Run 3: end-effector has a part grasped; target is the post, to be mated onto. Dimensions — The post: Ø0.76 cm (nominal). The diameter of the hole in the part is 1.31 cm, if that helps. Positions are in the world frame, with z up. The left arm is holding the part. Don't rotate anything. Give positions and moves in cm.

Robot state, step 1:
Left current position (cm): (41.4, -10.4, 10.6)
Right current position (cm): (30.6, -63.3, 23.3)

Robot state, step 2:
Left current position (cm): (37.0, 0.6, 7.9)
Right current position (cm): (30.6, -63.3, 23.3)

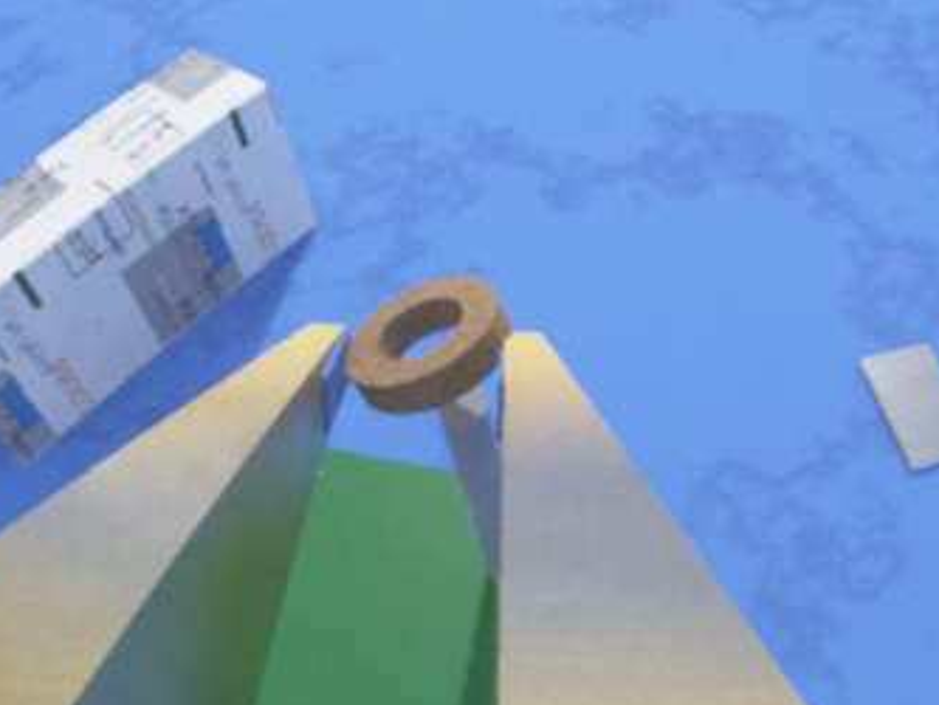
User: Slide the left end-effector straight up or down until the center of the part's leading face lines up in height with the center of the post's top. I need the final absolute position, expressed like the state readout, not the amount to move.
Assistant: (37.0, 0.6, 6.8)
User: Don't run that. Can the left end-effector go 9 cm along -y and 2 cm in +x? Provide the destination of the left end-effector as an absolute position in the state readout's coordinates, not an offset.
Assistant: (39.0, -8.4, 7.9)
